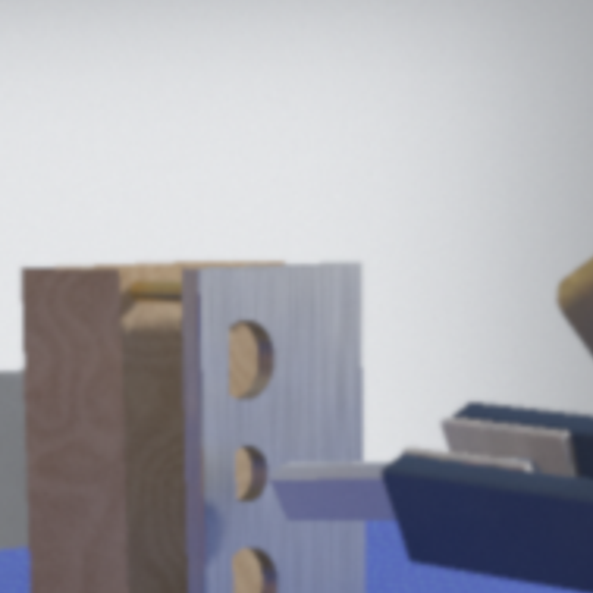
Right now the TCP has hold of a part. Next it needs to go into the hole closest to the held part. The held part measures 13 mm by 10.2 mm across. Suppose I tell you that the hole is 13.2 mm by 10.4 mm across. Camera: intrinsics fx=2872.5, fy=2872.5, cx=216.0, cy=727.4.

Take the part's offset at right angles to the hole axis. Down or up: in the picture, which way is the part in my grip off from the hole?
down

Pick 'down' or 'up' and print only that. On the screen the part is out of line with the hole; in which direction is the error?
down

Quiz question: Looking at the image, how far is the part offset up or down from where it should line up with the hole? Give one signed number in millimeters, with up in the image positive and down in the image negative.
-3.3 mm

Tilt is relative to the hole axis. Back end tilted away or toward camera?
toward

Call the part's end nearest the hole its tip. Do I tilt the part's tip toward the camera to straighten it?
Yes.

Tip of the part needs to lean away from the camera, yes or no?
No

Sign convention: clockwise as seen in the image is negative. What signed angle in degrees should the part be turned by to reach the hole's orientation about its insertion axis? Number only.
-25.4

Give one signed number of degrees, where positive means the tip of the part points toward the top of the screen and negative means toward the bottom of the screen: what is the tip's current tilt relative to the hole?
-3.5
